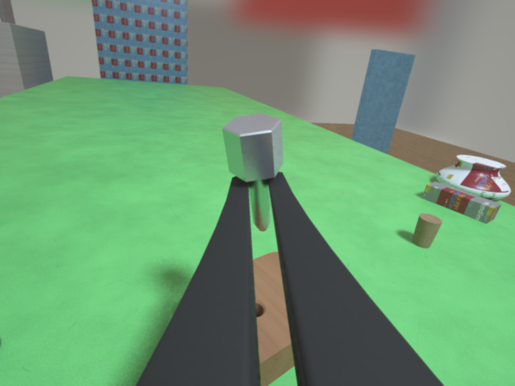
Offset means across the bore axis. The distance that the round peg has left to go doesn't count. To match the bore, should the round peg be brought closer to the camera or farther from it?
Closer
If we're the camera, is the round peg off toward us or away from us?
away from us
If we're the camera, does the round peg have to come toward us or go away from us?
toward us
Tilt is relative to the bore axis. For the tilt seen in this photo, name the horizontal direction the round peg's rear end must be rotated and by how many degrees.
Right, 9.5°
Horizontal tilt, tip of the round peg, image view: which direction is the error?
Right
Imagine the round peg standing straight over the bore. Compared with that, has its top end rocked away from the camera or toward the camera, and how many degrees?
Toward the camera, 11.5 degrees.
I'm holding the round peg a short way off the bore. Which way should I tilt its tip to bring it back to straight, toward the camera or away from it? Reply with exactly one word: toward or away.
toward
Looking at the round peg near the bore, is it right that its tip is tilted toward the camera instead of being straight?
No
